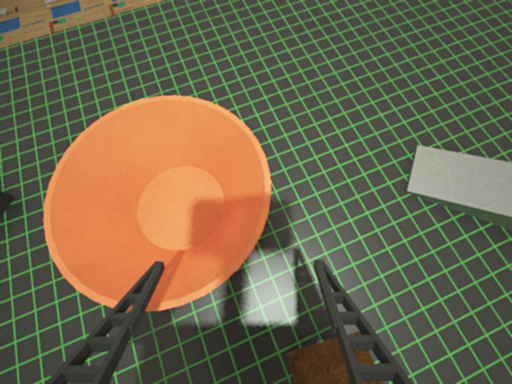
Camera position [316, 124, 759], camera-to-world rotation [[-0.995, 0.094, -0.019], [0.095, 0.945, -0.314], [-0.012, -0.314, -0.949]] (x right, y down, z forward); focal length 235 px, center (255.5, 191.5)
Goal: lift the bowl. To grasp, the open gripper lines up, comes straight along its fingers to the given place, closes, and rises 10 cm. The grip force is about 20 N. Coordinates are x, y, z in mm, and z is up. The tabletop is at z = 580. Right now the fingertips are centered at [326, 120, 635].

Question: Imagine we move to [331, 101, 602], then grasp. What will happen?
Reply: It swings in the fingers, since they grip too far from its center of mass.
